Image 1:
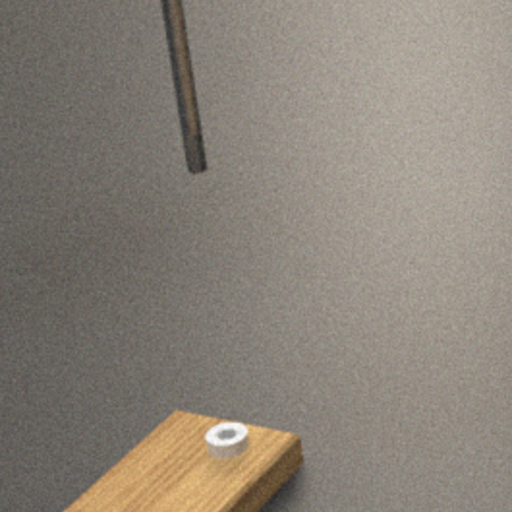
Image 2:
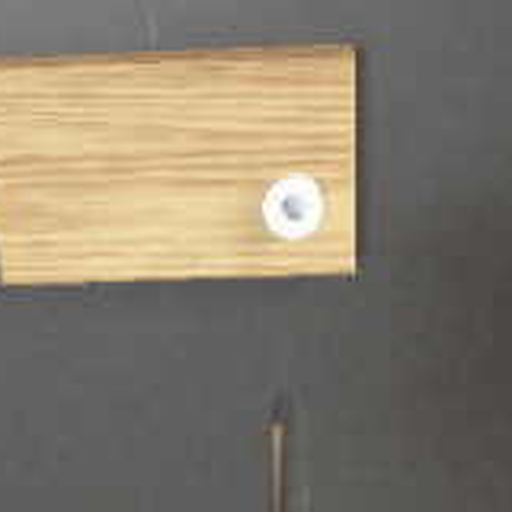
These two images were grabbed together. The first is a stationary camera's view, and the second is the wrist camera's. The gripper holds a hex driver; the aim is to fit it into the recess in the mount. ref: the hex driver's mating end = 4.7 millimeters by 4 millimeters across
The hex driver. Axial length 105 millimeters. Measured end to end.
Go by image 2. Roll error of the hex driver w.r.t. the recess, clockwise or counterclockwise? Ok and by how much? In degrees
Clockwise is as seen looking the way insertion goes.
Hard to tell from this view: probably between 20° clockwise and 10° counterclockwise. I'd look again from closer, or from another side.
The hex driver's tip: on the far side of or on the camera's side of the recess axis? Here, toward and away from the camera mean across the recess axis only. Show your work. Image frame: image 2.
Image 2: tip at (288, 405), recess at (292, 209)
Image 1: tip at (197, 171), recess at (226, 433)
Let g be the gap along the axis, d the offset away from image 2's camera, and s the offset to the right in image 2
s ≈ 0.1 mm
In image 2 it looks 25.6 mm out along the axis: 0.32 g + 0.95 d = 25.6
In image 1 it looks 61.3 mm out along the axis: 0.85 g - 0.34 d + 0.4 s = 61.3
Solving: g = 73.0 mm, d = 2.4 mm
So: Far side
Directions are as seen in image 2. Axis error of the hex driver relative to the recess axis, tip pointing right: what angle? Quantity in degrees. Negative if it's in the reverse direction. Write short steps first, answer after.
Tip at (288, 405)
20 mm back along its center line: (288, 472)
If it were straight, that would be at (286, 475)
The difference has a component of 1.8 px right
At about 7.71 px/mm, that's 1.8 / 7.71 = 0.2 mm
Its back end leans asin(0.2 / 20) = 1° that way, so its tip points left
So: -1
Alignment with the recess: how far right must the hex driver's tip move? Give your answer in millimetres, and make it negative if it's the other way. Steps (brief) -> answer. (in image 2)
Tip at (288, 405), recess at (292, 209)
Gap along the axis ≈ 72.9 mm
Pushed straight in, it lands at (293, 223)
Its miss has a component of 0.7 px right
Scale that way ≈ 5.51 px/mm
Offset = 0.7 / 5.51 = 0.1 mm
So: -0.1
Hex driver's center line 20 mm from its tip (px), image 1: (185, 91)
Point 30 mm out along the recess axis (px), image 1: (211, 329)
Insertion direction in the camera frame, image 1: [0.03, 0.91, 0.40]
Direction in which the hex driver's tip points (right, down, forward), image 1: [0.05, 0.92, 0.38]
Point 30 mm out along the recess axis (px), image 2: (290, 272)
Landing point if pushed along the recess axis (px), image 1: (235, 435)
